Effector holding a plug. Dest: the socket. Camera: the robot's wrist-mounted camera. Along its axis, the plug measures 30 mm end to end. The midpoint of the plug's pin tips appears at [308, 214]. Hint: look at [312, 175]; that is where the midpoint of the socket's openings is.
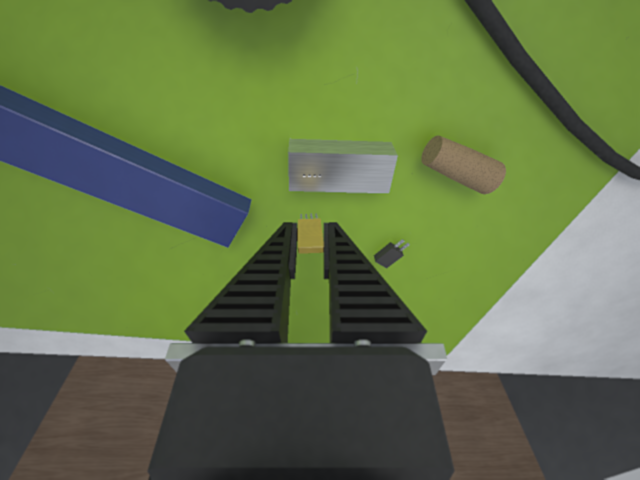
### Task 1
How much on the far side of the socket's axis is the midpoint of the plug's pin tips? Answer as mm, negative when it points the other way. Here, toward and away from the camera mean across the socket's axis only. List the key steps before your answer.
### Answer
Tip at [308, 214], socket at [312, 175]
Gap along the axis ≈ 7.2 mm
Pushed straight in, it lands at [308, 206]
Its miss has a component of 30.3 px farther from the camera
Scale that way ≈ 1.67 px/mm
Offset = 30.3 / 1.67 = 18.1 mm
Final answer: 18.1

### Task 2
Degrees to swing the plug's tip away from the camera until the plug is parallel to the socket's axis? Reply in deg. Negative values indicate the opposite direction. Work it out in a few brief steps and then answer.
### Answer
If it were straight, the plug would be seen about 37° from end-on
It's seen about 32° from end-on
Its tail end leans 37 - 32 = 5° closer to the camera, so its tip points farther from the camera
Final answer: -5

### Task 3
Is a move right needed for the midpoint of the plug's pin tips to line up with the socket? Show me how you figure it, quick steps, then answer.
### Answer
Tip at [308, 214], socket at [312, 175]
Gap along the axis ≈ 7.2 mm
Pushed straight in, it lands at [308, 206]
Its miss has a component of 3.8 px left
Scale that way ≈ 1.97 px/mm
Offset = 3.8 / 1.97 = 1.9 mm
Final answer: Yes

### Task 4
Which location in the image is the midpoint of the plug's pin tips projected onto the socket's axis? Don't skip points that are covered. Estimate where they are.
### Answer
[312, 183]

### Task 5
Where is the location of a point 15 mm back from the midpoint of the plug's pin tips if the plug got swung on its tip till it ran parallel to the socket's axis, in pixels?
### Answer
[308, 233]
